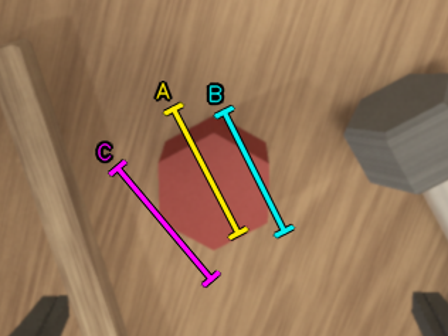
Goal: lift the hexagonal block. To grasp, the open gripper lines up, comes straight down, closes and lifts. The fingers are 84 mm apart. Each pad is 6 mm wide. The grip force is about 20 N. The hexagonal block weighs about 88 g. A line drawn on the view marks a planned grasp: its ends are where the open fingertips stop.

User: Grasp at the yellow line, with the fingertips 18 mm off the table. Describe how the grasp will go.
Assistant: It's held firmly, and lifts cleanly.
